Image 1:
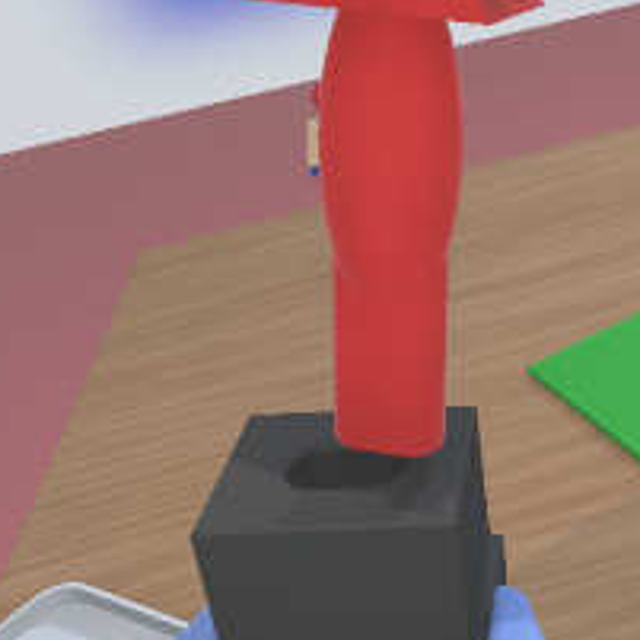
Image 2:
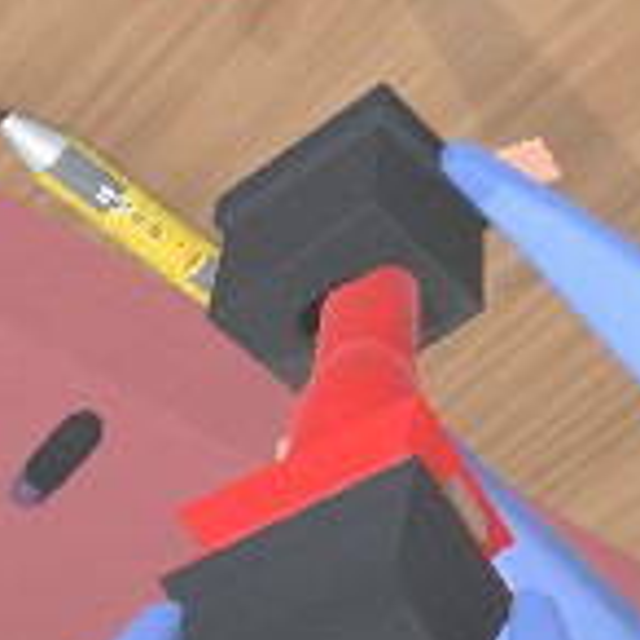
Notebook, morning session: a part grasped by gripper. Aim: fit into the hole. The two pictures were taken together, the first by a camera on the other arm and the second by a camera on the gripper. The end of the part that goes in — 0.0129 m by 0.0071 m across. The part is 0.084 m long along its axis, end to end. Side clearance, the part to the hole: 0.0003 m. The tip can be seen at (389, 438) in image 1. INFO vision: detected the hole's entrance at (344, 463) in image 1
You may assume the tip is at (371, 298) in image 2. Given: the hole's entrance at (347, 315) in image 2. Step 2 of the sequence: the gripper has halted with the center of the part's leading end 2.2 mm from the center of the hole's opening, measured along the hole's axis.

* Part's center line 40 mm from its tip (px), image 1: (391, 95)
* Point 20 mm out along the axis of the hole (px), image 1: (317, 311)
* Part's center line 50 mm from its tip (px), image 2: (350, 529)
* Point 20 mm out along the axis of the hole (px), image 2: (338, 416)
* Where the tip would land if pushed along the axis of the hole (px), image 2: (372, 288)
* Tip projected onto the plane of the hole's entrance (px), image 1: (392, 454)
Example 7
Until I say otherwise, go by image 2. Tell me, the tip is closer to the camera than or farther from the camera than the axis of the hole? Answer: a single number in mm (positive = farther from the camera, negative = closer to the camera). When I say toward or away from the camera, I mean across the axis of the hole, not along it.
-4.7
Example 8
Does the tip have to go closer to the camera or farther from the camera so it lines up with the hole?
Farther
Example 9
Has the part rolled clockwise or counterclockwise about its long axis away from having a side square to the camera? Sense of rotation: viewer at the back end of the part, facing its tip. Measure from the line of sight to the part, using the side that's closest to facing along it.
Counterclockwise
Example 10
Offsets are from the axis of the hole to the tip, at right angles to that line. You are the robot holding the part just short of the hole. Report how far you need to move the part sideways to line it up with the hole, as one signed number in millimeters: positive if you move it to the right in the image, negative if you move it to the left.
-2.8 mm
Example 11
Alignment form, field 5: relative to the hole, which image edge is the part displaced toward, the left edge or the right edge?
Right edge
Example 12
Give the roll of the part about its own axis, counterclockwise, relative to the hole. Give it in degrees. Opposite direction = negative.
-12
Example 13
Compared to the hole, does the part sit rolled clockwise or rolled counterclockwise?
Clockwise
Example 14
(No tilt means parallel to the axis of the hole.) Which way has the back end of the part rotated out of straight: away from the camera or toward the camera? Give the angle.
Toward the camera, 9°
